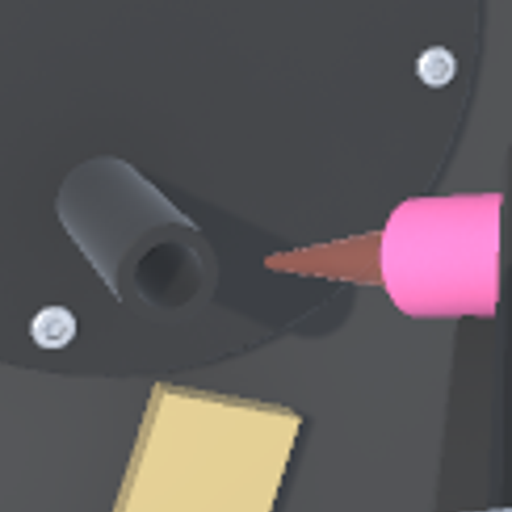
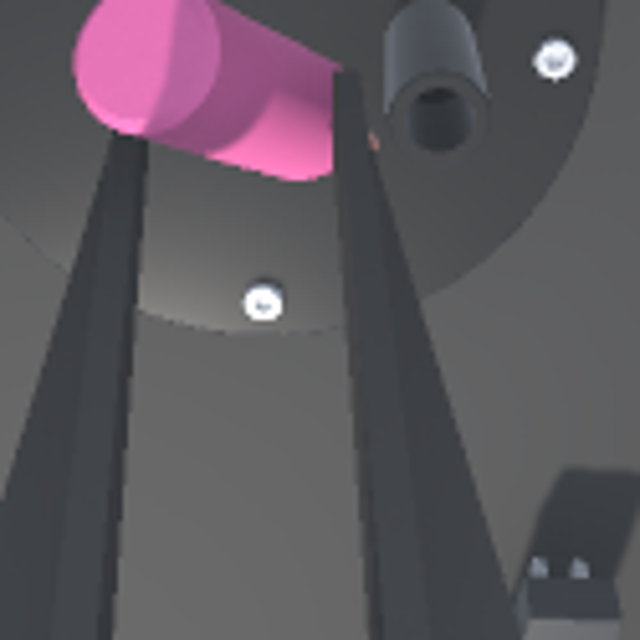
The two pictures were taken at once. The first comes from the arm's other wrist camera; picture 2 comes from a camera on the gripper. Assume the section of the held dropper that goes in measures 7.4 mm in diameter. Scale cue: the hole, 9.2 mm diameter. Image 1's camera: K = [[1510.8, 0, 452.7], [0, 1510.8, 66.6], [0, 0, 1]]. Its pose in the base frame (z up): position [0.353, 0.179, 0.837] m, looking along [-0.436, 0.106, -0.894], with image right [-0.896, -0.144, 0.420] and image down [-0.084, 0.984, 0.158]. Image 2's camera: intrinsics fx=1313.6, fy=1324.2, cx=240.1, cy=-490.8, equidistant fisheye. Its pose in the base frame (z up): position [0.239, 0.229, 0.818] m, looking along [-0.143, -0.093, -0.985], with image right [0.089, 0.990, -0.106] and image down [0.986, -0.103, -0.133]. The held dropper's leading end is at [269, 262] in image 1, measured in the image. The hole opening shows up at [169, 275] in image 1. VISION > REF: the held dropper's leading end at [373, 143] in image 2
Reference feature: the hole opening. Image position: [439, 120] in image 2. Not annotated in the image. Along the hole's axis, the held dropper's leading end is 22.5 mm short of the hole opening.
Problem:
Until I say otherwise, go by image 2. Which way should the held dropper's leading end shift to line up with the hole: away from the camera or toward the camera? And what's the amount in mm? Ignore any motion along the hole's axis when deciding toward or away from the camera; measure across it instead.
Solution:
away, 5.3 mm
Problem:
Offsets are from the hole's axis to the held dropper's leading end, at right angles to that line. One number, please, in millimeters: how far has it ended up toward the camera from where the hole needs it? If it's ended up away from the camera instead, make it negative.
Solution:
+5.3 mm
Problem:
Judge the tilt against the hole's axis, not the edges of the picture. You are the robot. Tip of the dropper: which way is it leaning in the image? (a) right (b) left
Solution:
a
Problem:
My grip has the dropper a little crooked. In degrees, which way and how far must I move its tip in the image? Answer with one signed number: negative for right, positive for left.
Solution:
17°
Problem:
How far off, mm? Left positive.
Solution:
8.3 mm
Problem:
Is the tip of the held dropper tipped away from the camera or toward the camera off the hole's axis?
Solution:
away
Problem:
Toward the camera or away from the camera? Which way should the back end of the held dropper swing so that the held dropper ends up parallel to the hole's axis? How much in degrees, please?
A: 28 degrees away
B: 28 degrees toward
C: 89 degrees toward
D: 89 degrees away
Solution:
A
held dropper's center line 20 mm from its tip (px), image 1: [399, 258]
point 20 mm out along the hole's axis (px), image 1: [210, 322]
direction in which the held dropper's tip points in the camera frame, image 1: [-0.80, 0.10, 0.59]
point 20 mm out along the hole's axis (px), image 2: [446, 173]
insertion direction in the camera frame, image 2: [0.11, 0.13, 0.99]
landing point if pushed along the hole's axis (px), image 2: [374, 87]
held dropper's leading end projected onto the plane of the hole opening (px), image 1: [216, 216]
